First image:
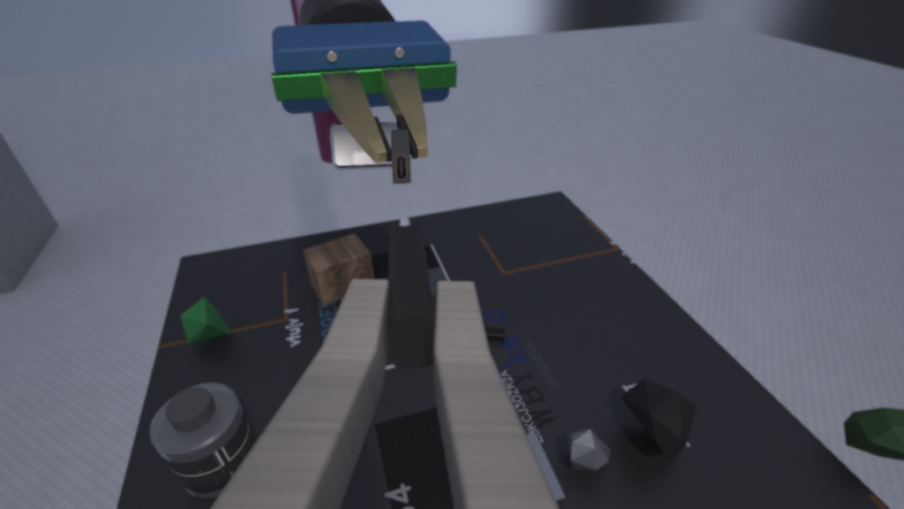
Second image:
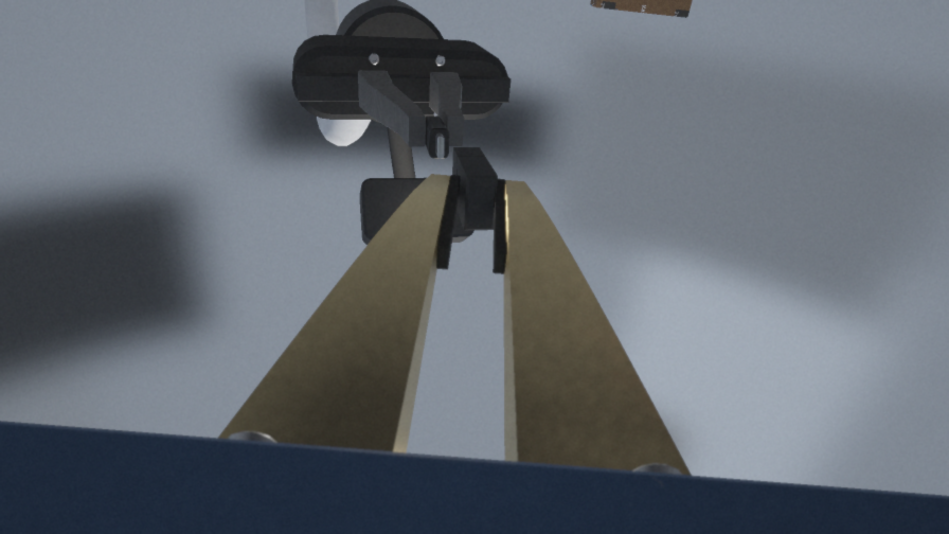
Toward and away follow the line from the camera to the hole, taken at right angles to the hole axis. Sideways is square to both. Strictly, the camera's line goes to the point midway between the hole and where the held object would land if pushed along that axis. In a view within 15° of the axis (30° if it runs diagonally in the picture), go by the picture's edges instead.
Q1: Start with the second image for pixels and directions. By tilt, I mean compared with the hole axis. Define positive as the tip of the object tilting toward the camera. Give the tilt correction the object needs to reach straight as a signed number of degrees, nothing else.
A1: -3
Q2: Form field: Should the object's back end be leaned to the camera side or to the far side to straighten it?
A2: The back end should be leaned 3° to the camera side.
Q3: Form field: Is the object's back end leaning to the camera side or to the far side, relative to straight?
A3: The back end leans 3° to the far side.
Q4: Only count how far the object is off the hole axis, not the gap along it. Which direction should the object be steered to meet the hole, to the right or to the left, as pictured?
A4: It should be steered to the right.
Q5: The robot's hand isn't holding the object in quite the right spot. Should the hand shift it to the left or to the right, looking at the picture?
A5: It should shift it to the right.
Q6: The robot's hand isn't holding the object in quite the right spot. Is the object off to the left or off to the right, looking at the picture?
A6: It's off to the left.
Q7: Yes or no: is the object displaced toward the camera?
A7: No
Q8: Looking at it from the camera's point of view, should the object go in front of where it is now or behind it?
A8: front
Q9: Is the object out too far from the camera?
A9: Yes
